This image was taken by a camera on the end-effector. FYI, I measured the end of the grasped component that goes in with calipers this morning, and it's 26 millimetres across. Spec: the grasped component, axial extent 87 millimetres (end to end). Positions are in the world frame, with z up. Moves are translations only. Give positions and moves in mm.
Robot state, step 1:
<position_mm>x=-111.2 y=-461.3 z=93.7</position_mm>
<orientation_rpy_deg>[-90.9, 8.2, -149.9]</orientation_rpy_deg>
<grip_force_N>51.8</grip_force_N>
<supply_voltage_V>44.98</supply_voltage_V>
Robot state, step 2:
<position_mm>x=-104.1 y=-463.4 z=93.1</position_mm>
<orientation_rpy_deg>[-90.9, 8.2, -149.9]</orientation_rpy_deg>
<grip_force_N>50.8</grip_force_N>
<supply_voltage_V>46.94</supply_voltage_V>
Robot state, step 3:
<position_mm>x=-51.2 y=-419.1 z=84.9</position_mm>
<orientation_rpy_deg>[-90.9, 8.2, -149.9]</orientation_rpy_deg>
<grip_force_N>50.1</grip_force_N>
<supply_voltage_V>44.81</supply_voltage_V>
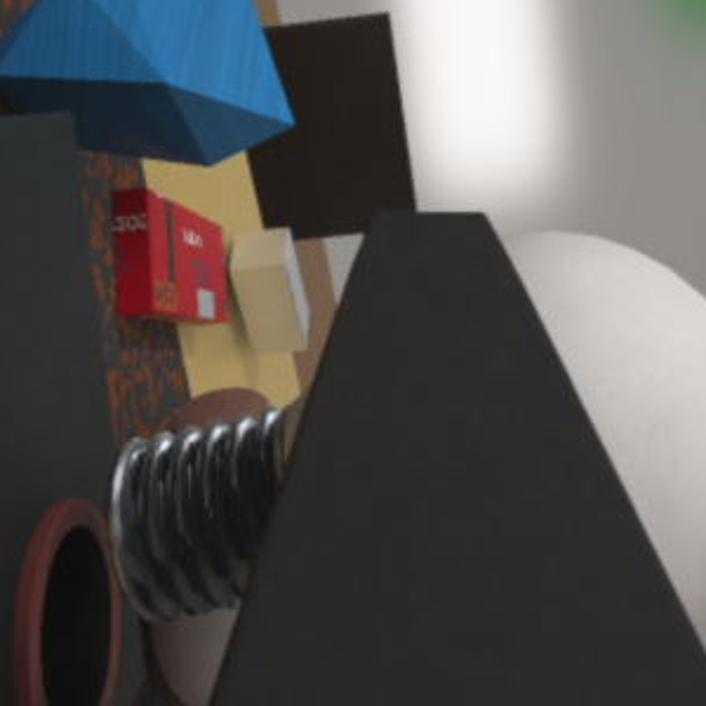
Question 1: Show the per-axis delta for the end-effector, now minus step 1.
x=60.0 y=42.2 z=-8.8

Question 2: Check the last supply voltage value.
44.81 V

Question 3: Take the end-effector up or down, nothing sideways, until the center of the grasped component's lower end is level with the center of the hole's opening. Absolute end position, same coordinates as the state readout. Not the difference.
x=-51.2 y=-419.1 z=75.7

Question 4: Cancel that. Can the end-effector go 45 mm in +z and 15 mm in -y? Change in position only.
x=0.0 y=-15.0 z=45.0
